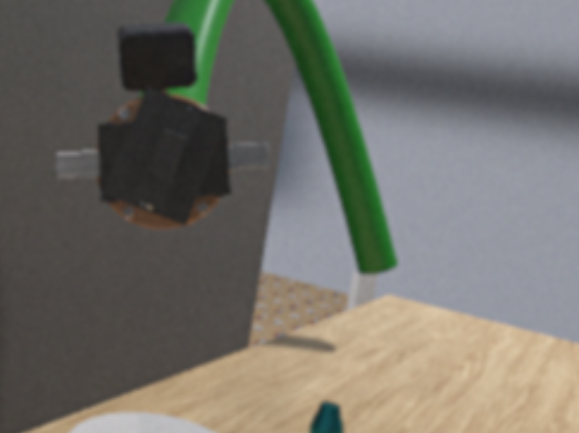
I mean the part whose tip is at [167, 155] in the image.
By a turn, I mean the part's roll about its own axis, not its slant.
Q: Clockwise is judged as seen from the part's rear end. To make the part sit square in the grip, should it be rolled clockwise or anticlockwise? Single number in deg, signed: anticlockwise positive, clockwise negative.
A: -24

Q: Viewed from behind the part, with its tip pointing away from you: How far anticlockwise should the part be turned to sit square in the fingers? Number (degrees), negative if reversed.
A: -24
